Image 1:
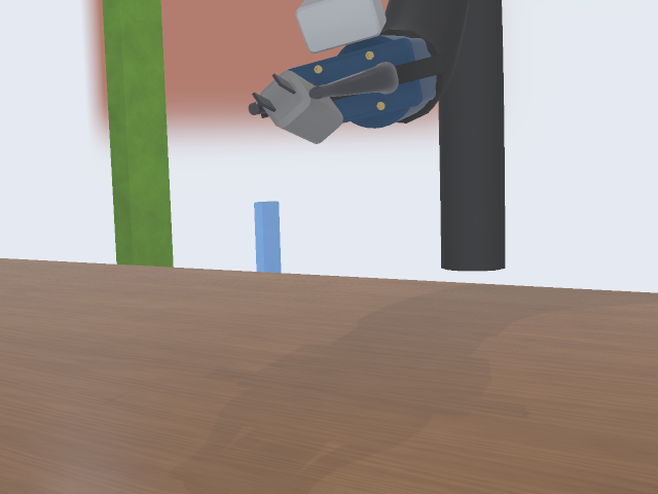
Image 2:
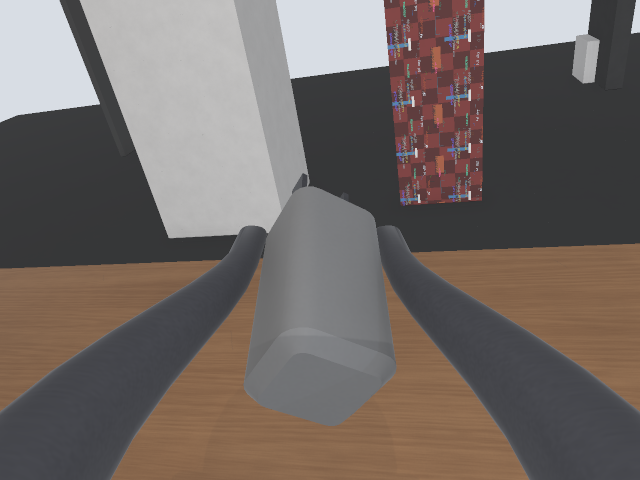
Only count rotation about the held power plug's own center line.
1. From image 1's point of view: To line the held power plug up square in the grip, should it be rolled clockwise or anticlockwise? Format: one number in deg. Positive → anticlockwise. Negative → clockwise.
-28
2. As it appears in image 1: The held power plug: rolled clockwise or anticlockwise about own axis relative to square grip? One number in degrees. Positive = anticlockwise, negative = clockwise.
+28
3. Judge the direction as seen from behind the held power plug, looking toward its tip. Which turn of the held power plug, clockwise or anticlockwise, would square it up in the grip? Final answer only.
Anticlockwise
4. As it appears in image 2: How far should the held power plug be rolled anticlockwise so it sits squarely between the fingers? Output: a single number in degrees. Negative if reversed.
+28
